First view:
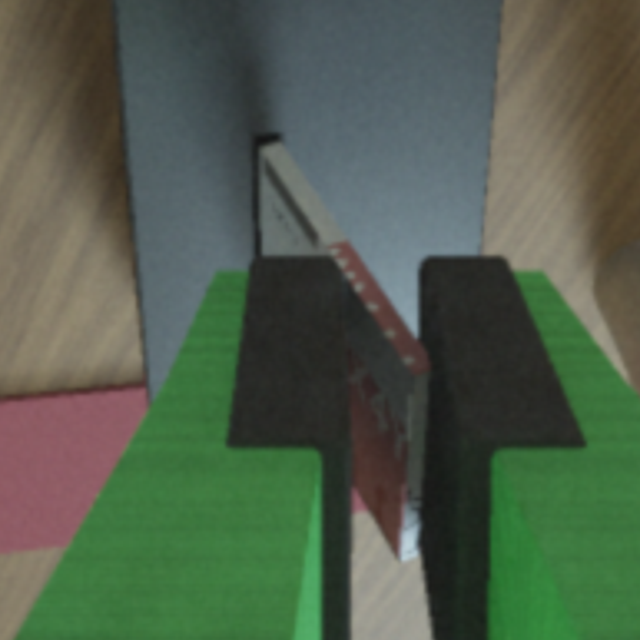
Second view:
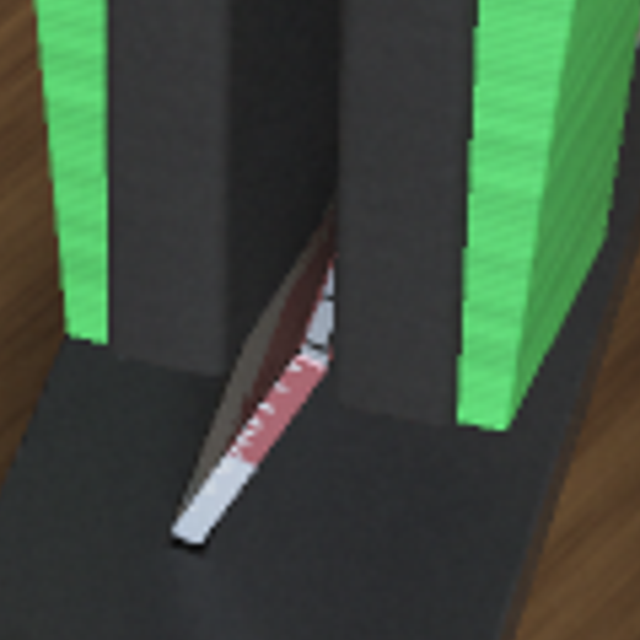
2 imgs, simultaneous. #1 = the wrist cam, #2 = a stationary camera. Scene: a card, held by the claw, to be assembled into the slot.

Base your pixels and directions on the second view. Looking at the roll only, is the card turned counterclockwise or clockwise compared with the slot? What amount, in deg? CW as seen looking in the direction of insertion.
0°
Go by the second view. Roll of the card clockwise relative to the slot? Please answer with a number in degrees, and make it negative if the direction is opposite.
0
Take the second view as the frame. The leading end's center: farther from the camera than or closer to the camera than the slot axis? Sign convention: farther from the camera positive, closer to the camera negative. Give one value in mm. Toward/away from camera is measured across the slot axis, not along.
0
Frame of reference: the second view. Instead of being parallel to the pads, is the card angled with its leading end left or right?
left
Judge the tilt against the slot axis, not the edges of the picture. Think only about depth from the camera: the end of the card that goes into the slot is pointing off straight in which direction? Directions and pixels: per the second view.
Away from the camera
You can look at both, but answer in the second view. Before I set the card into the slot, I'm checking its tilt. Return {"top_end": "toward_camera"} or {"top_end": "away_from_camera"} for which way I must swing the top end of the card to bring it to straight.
{"top_end": "away_from_camera"}
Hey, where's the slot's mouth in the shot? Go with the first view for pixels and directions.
(269, 234)
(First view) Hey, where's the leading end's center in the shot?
(270, 239)
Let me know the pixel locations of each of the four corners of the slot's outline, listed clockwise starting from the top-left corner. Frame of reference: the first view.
(254, 137), (279, 135), (282, 322), (259, 324)
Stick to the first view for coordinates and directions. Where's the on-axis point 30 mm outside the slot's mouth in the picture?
(320, 461)
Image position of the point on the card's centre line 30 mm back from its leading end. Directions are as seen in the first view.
(406, 453)
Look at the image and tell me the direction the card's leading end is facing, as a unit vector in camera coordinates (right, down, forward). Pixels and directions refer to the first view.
[-0.41, -0.55, 0.73]
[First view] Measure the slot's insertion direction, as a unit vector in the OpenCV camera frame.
[-0.17, -0.58, 0.80]
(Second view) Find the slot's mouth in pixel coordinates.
(241, 397)
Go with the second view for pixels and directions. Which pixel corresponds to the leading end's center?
(241, 392)
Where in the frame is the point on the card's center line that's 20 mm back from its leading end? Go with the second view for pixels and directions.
(319, 278)
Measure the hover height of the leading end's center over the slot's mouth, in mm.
1 mm
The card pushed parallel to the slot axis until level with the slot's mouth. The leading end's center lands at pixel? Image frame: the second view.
(241, 397)
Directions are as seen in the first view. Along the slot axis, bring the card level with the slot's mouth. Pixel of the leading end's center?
(269, 234)
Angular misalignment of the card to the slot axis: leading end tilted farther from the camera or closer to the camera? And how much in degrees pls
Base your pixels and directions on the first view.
closer, 3°
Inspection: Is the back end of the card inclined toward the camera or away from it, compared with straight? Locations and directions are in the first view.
The back end is inclined 3° away from the camera.
